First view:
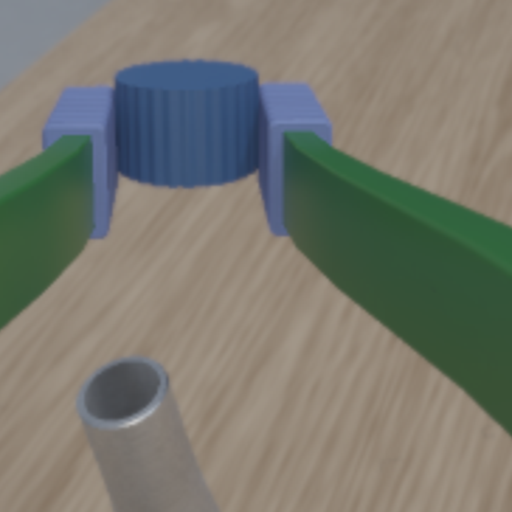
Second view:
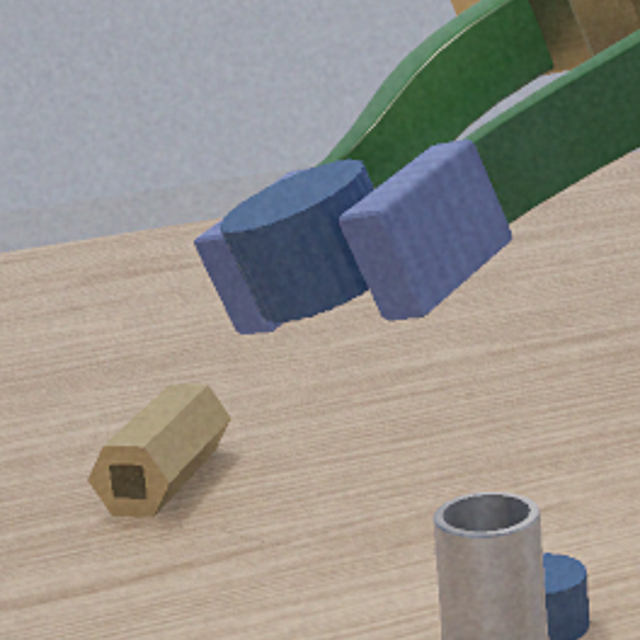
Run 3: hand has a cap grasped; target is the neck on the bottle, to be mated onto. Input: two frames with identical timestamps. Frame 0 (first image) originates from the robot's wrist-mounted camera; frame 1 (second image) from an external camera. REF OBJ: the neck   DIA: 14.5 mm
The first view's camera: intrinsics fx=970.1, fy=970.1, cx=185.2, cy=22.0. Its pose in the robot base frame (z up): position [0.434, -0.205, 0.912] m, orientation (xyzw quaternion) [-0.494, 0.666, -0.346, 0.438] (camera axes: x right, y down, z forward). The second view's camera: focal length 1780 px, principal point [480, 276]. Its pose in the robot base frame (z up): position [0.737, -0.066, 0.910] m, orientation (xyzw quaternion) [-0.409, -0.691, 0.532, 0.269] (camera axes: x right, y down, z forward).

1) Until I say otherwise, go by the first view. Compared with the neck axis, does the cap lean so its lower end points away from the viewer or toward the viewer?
toward
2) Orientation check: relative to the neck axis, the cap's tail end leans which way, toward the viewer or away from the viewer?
away
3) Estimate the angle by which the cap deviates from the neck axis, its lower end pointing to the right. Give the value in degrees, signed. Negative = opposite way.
-15.3
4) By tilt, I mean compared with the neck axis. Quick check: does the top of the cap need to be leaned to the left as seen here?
Yes.
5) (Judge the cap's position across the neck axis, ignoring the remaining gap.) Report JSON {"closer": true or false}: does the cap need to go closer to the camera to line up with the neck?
{"closer": true}
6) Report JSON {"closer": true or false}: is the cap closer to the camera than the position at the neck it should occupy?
{"closer": false}
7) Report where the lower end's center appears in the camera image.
[187, 165]
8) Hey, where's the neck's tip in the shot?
[121, 389]
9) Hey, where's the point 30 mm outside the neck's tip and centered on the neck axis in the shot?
[64, 227]
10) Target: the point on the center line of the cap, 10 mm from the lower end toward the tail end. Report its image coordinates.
[186, 97]
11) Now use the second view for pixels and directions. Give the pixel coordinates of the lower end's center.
[332, 284]
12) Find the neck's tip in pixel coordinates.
[486, 512]
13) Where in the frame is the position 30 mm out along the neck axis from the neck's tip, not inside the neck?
[472, 300]
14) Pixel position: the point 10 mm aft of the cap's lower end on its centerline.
[301, 218]
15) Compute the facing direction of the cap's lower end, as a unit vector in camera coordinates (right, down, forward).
[0.38, 0.87, 0.31]
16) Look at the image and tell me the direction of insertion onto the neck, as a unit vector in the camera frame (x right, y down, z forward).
[0.06, 0.96, 0.29]
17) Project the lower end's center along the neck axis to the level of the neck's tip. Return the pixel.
[352, 502]
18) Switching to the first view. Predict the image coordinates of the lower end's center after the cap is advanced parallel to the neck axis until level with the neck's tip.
[236, 335]
